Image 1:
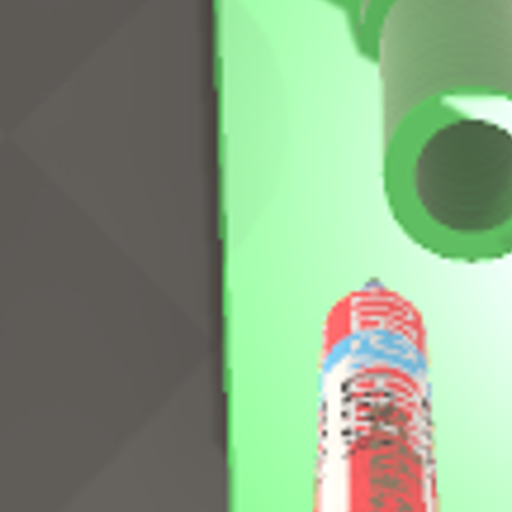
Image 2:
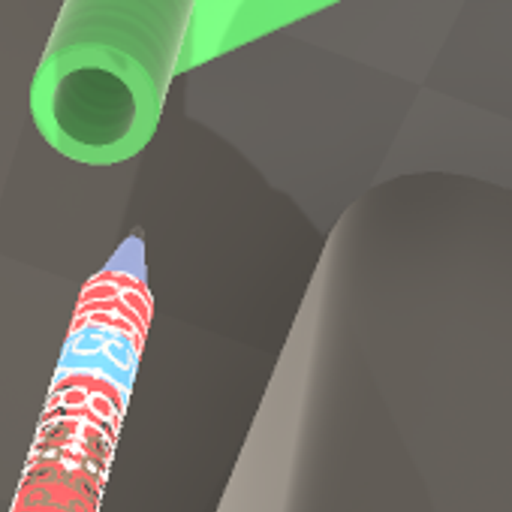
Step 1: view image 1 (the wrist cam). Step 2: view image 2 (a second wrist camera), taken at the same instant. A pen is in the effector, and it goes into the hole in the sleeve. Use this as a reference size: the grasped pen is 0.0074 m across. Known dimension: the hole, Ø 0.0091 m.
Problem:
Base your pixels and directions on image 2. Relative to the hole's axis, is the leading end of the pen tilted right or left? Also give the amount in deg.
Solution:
0°

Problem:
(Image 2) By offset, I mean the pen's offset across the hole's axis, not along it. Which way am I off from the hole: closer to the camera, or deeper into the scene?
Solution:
Deeper into the scene.

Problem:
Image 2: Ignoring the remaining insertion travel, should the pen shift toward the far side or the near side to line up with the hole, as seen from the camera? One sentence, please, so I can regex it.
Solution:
It should shift toward the near side.
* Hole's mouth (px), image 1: (472, 176)
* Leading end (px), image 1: (373, 282)
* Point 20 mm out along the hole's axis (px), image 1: (482, 251)
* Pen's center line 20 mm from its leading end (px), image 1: (374, 373)
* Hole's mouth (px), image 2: (93, 107)
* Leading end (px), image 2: (138, 227)
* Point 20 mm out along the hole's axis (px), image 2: (56, 212)
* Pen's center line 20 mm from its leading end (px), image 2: (103, 346)
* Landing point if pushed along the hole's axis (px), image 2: (160, 153)
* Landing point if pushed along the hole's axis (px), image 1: (373, 227)
